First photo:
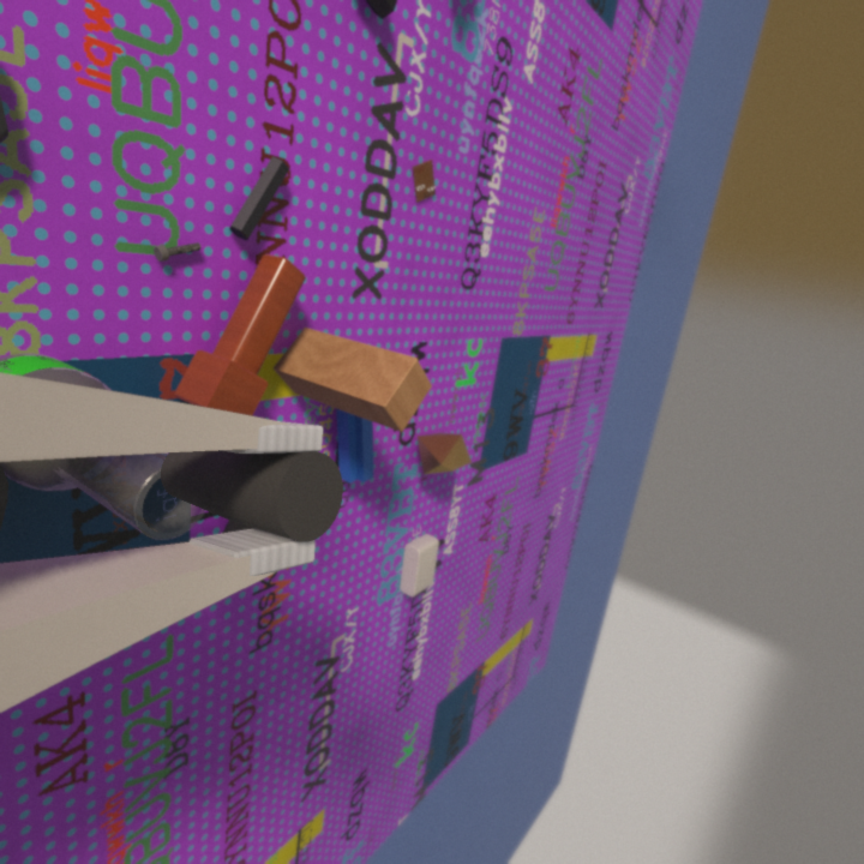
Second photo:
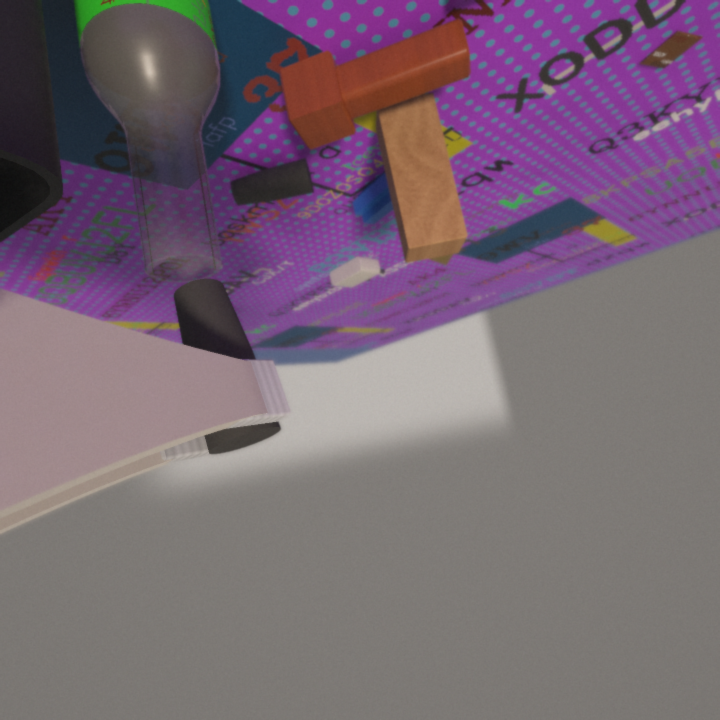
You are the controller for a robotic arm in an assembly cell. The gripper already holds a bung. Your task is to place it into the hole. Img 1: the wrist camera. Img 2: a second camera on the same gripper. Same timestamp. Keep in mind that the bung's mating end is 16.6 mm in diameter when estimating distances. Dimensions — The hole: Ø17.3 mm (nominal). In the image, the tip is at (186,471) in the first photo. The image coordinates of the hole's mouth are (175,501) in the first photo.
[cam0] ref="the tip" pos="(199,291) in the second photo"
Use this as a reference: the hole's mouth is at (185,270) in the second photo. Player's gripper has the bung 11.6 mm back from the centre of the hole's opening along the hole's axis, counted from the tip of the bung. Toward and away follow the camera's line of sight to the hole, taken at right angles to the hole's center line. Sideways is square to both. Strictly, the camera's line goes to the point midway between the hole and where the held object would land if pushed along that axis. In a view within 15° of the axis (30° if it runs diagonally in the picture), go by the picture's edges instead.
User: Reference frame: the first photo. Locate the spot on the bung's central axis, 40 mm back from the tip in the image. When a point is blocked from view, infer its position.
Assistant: (308,496)
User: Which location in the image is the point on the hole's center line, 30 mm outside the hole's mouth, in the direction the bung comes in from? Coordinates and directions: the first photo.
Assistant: (248,546)
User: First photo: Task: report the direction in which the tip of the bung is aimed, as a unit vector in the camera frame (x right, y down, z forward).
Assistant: [-0.83, -0.08, 0.55]
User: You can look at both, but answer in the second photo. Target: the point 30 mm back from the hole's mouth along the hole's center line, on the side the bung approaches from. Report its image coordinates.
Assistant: (200,371)
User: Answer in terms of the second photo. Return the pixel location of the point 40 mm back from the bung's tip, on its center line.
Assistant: (244,436)
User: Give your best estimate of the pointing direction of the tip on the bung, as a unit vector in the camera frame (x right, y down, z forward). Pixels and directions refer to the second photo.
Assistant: [-0.35, -0.90, 0.25]
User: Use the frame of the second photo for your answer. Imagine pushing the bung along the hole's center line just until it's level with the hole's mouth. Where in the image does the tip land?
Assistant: (192,249)
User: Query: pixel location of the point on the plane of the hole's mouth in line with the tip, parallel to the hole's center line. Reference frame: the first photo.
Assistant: (159,456)
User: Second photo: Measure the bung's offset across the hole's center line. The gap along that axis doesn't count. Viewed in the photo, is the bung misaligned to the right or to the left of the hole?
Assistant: Right
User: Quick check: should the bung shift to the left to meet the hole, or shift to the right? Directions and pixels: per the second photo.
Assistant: It should shift to the left.
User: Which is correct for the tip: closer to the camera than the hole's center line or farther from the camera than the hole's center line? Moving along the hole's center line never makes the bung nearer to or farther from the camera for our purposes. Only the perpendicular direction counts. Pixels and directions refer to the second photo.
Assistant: closer
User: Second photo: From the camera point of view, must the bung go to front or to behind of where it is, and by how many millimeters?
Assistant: To behind, 14 mm
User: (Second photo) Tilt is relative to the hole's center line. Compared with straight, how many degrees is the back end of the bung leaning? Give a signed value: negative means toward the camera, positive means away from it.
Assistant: -9°
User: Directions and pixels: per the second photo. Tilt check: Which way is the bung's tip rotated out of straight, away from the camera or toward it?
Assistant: The tip is rotated 9° away from the camera.
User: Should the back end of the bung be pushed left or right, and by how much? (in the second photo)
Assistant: Left, 7°
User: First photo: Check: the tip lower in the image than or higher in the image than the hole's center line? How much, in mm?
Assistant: higher, 7 mm
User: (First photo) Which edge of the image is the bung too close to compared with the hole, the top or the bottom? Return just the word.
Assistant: top
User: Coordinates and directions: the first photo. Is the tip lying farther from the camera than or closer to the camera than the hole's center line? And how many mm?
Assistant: closer, 12 mm
